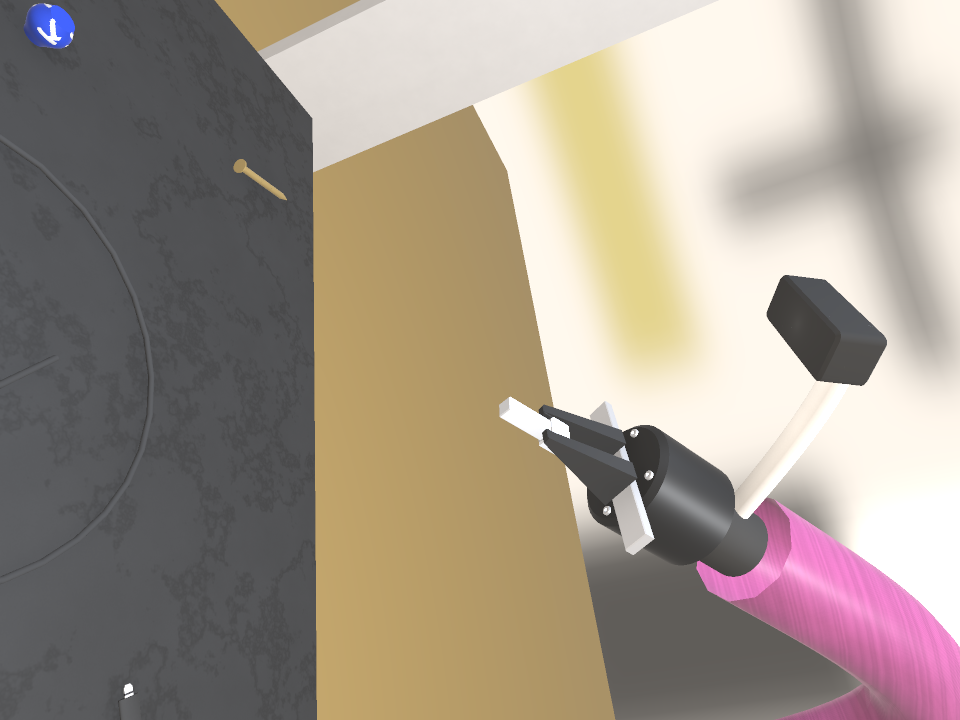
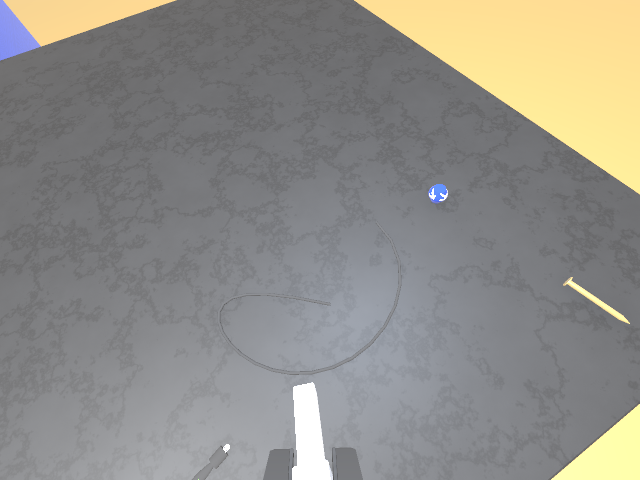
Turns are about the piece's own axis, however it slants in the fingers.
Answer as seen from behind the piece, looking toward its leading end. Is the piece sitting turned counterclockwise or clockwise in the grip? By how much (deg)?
9° counterclockwise
